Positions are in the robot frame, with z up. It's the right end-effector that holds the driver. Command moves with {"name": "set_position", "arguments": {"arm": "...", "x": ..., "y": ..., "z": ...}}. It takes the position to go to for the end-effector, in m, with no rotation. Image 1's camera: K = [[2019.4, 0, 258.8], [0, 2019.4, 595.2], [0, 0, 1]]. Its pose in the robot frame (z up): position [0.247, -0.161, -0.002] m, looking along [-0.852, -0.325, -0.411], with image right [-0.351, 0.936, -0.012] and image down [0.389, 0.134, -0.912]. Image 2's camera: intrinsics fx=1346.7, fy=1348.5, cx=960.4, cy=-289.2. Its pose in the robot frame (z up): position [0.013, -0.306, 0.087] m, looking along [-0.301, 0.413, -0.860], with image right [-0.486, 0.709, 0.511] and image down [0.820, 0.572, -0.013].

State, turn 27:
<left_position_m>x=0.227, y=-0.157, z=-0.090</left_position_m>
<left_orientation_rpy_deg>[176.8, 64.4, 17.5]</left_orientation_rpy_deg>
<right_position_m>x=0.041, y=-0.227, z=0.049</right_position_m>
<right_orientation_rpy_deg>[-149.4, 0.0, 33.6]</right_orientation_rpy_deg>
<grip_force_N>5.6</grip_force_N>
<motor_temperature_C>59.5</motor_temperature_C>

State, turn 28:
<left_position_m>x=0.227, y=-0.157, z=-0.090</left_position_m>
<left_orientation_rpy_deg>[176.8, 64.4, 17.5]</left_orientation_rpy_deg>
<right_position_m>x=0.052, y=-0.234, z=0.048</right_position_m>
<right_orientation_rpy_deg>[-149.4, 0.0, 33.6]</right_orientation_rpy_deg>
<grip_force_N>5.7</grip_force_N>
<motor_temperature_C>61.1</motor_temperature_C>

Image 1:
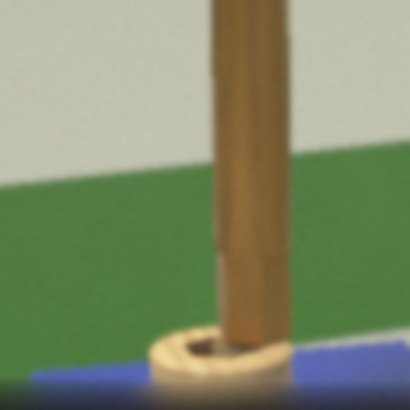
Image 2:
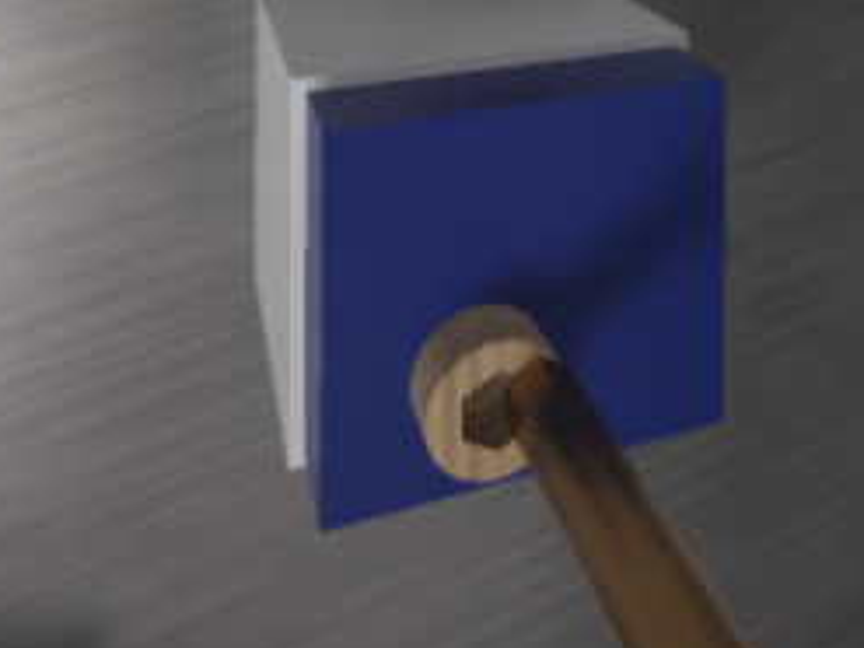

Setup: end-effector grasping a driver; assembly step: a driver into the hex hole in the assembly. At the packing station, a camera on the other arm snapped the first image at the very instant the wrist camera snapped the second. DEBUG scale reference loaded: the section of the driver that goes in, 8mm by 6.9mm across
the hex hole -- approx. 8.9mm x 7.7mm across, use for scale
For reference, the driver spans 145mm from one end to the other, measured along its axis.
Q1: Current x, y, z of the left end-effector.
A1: x=0.227, y=-0.157, z=-0.090
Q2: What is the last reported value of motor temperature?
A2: 61.1 C
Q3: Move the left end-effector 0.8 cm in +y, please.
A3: {"name": "set_position", "arguments": {"arm": "left", "x": 0.227, "y": -0.149, "z": -0.090}}
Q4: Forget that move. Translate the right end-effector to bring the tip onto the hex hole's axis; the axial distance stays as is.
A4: {"name": "set_position", "arguments": {"arm": "right", "x": 0.055, "y": -0.236, "z": 0.048}}
